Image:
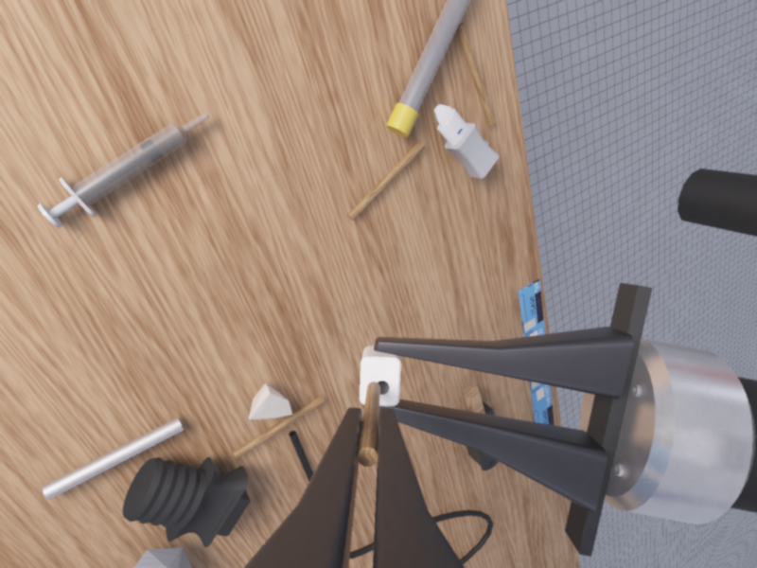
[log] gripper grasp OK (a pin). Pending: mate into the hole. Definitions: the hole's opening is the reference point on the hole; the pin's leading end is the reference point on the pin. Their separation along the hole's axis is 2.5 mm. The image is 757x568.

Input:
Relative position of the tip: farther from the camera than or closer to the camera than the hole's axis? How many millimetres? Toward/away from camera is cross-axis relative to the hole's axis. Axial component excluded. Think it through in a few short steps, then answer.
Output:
Tip at (373, 388), hole at (382, 387)
Gap along the axis ≈ 2.5 mm
Pushed straight in, it lands at (373, 386)
Its miss has a component of 0.6 px closer to the camera
Scale that way ≈ 2.34 px/mm
Offset = 0.6 / 2.34 = 0.3 mm
Final answer: Closer, 0.3 mm
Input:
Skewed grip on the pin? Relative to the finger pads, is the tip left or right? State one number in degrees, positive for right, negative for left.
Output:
0
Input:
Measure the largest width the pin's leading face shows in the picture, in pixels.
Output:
14 px
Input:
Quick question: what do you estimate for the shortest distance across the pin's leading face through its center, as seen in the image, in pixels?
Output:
13 px
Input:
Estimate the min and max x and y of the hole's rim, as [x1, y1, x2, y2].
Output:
[374, 380, 389, 394]
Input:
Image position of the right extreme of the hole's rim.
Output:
(389, 388)
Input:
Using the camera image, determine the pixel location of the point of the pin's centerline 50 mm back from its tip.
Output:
(369, 431)
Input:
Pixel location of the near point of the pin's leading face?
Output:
(374, 381)
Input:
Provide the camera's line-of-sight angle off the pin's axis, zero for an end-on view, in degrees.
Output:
16°
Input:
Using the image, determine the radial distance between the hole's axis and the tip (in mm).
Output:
3.6 mm
